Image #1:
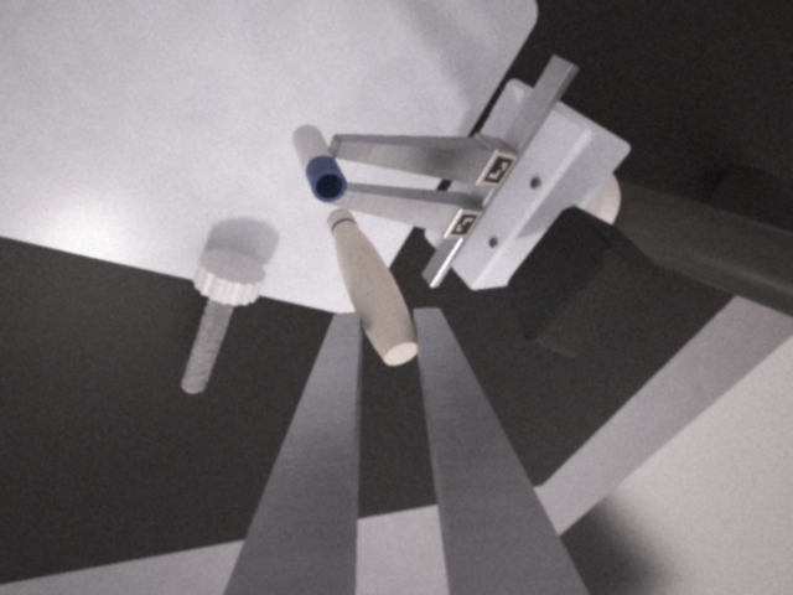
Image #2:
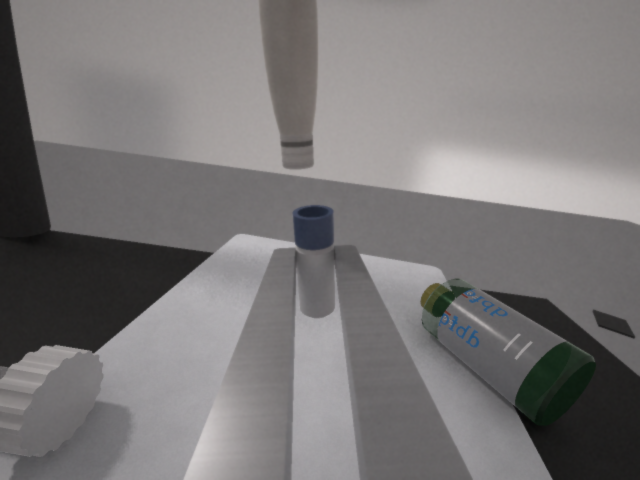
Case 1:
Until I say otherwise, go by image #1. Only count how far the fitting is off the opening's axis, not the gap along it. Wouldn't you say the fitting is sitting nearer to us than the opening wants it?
No
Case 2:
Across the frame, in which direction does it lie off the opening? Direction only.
left
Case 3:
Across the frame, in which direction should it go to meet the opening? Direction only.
right
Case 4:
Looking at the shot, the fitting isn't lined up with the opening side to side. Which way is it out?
Left
